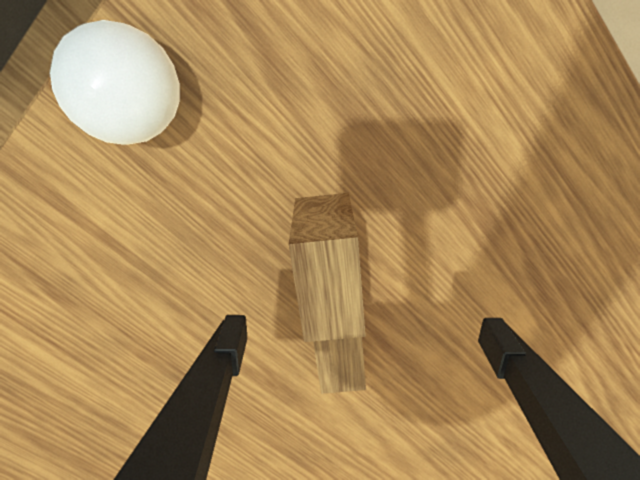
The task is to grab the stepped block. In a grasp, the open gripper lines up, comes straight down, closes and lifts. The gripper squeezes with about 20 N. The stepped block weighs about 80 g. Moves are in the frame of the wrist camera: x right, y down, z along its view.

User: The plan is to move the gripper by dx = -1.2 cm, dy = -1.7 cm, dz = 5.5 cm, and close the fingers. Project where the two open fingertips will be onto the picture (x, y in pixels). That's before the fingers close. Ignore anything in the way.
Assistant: (242, 274) and (417, 276)

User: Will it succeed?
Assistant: Yes.
